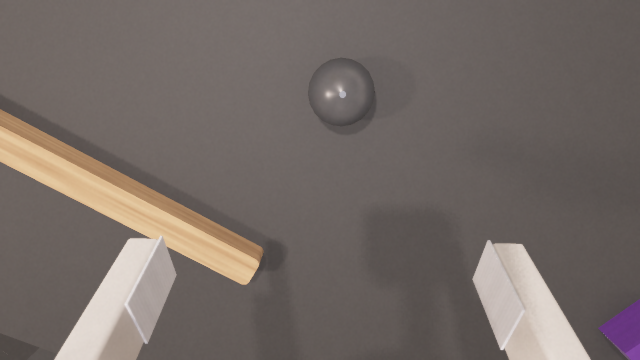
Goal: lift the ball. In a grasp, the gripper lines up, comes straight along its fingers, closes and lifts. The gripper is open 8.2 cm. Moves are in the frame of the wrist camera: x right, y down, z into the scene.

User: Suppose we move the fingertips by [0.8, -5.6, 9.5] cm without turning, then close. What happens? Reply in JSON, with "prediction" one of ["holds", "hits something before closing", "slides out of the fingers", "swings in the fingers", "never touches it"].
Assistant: {"prediction": "holds"}

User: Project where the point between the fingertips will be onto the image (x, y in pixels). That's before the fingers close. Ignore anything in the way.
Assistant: [337, 112]

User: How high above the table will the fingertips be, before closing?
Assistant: 1.6 cm

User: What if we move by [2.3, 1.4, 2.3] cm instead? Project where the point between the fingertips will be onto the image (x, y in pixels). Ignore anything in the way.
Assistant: [393, 284]

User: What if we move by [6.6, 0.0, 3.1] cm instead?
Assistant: [511, 239]

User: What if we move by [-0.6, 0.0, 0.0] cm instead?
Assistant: [300, 258]

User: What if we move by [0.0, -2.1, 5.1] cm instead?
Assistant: [323, 180]
